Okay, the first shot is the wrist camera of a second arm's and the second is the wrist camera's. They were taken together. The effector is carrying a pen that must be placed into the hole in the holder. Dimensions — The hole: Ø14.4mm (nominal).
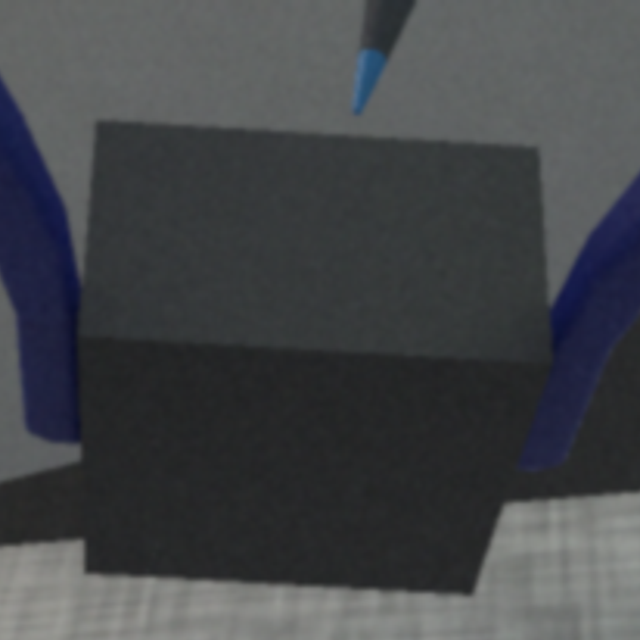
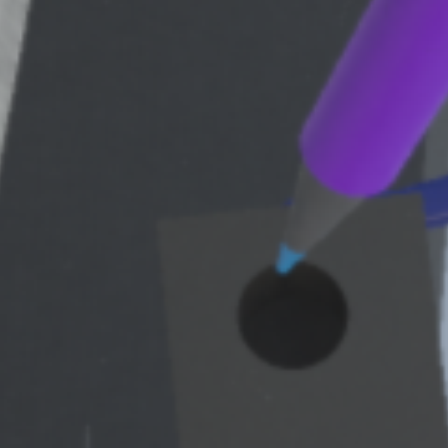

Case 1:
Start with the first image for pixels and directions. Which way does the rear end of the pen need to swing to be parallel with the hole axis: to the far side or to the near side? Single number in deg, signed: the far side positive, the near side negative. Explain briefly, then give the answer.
Leading end at (356,112)
10 mm back along its center line: (381,29)
If it were straight, that would be at (356,49)
The difference has a component of 23.4 px to the near side
At about 7.98 px/mm, that's 23.4 / 7.98 = 2.9 mm
Its rear end leans asin(2.9 / 10) = 17° that way, so its leading end points to the far side
Answer: 17
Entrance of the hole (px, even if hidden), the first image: (357,287)
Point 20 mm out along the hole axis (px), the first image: (357,146)
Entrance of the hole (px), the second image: (292,315)
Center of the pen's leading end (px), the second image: (281,268)
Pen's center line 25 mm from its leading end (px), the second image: (347,155)
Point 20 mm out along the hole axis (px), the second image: (289,279)
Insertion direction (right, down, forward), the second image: [-0.04, 0.14, 0.99]
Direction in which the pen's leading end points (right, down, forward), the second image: [-0.34, 0.40, 0.85]
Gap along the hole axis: 26.0 mm
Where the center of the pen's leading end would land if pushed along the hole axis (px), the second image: (286,315)
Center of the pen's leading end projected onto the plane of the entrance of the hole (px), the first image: (357,292)
